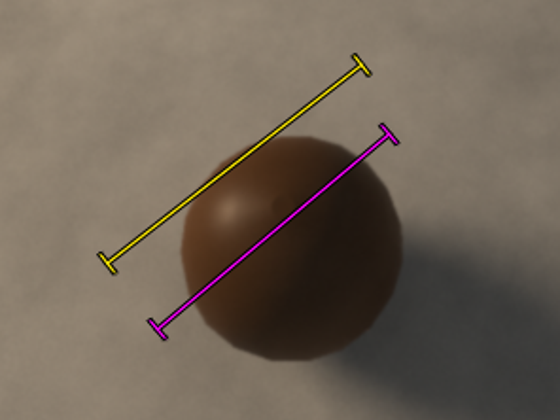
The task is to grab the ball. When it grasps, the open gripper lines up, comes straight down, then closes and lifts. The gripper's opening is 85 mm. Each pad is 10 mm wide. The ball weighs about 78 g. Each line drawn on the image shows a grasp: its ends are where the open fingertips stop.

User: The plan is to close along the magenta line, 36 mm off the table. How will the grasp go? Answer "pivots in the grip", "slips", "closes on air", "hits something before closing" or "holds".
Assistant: holds
